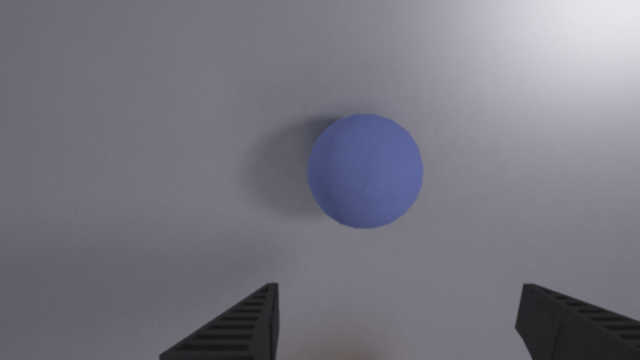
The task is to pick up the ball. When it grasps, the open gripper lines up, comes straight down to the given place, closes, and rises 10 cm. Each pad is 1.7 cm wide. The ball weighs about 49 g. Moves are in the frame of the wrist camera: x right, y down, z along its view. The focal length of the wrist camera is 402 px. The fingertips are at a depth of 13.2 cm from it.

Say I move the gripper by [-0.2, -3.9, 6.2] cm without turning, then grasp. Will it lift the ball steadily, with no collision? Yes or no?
Yes

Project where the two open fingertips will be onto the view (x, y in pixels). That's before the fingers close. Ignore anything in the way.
[287, 185] and [450, 186]

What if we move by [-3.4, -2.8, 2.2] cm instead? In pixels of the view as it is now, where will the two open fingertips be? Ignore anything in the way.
[197, 215] and [402, 216]

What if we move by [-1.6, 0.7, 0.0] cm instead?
[230, 328] and [469, 328]

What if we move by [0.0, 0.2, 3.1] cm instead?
[287, 286] and [480, 287]
